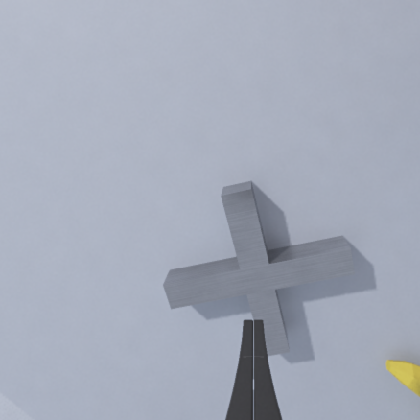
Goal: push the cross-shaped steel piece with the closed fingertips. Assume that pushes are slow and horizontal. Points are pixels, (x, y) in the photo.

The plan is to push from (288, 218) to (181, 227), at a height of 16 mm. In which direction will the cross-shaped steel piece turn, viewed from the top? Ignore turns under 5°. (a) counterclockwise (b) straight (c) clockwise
a

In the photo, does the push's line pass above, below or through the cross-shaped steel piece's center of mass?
Above it

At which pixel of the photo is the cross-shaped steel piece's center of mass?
(257, 272)

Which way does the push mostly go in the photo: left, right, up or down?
left
